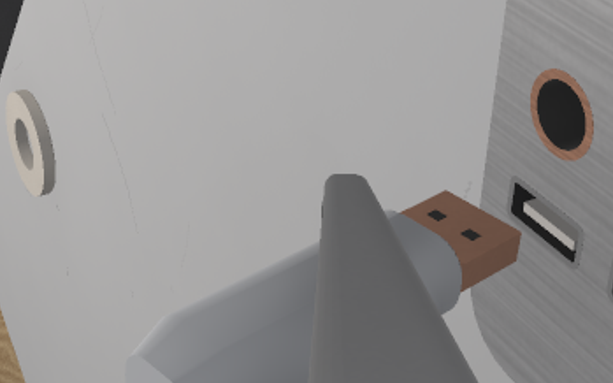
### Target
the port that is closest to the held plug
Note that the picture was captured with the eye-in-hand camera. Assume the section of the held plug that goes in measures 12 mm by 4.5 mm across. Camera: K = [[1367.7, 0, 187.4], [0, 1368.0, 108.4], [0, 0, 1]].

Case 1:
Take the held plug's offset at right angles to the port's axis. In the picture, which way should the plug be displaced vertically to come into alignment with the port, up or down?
Down

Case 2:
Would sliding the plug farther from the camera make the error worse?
Yes

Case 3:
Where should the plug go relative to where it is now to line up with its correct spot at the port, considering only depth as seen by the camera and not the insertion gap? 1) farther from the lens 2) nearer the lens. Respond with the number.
2

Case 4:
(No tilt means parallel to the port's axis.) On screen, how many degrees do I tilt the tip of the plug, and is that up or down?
8°, down

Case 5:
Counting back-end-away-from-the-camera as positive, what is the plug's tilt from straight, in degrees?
-12 degrees

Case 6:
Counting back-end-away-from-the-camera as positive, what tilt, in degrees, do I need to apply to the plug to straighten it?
12 degrees
